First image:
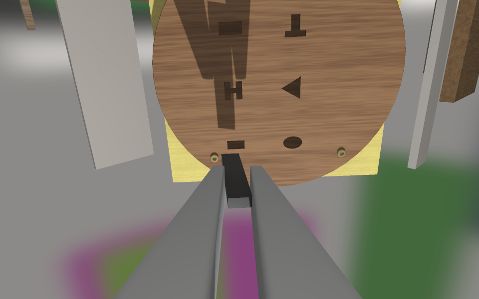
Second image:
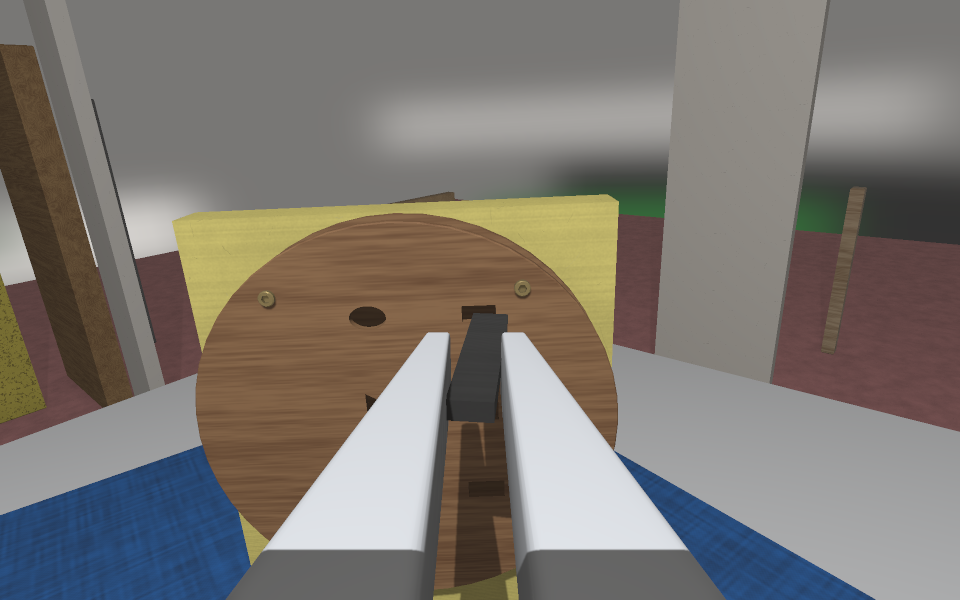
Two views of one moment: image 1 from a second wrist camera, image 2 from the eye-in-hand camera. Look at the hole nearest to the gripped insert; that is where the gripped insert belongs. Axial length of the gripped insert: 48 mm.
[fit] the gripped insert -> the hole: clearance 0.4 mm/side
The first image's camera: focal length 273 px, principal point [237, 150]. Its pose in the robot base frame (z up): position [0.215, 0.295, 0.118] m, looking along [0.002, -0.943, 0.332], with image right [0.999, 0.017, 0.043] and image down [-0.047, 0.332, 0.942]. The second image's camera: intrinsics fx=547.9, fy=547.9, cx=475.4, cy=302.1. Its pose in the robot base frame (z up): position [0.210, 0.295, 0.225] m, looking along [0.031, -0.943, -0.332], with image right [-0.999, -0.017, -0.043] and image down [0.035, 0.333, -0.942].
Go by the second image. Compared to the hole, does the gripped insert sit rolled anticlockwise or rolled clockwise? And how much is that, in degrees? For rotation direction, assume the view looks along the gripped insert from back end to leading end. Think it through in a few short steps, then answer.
Across its leading end, its midline runs from [473, 320] to [507, 322]
Matched to the hole, that would run from [473, 321] to [507, 321]
So it's rolled about 2° clockwise
=> 2 degrees clockwise
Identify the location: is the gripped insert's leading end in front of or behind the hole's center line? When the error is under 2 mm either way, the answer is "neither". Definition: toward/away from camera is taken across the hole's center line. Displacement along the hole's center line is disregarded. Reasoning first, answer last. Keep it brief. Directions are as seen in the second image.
The second image: leading end at [490, 321], hole at [478, 313]
The first image: leading end at [230, 157], hole at [235, 144]
Let g be the gap along the axis, d the offset away from the second image's camera, and s the offset to the right in the second image
s ≈ 3.2 mm
In the second image it looks 2.1 mm out along the axis: 0.35 g + 0.94 d - 0.03 s = 2.1
In the first image it looks 6.9 mm out along the axis: 0.31 g - 0.95 d + 0.06 s = 6.9
Solving: g = 13.5 mm, d = -2.7 mm
=> in front
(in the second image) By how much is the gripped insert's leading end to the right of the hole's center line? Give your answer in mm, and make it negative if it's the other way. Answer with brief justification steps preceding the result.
Leading end at [490, 321], hole at [478, 313]
Gap along the axis ≈ 13.3 mm
Pushed straight in, it lands at [489, 304]
Its miss has a component of 10.9 px to the right
Scale that way ≈ 3.39 px/mm
Offset = 10.9 / 3.39 = 3.2 mm
=> 3.2
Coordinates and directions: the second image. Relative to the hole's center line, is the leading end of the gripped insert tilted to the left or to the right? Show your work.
Leading end at [490, 321]
30 mm back along its center line: [479, 370]
If it were straight, that would be at [493, 371]
The difference has a component of 14.6 px to the left
At about 4.56 px/mm, that's 14.6 / 4.56 = 3.2 mm
Its back end leans asin(3.2 / 30) = 6° that way, so its leading end points to the right
=> right
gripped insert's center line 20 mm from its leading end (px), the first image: [233, 172]
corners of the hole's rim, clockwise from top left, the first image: [227, 141], [244, 140], [244, 148], [227, 149]
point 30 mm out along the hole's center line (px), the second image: [479, 357]
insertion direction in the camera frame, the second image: [0.00, -0.33, 0.94]
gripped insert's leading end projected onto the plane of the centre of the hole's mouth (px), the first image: [230, 149]
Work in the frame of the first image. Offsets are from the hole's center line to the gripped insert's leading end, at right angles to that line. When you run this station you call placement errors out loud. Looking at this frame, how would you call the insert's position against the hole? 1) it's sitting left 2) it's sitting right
1
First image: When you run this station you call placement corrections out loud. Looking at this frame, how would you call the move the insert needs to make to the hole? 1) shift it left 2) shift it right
2
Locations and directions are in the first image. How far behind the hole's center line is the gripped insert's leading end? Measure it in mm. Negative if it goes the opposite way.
2.9
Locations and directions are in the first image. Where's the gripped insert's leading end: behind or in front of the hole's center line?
behind
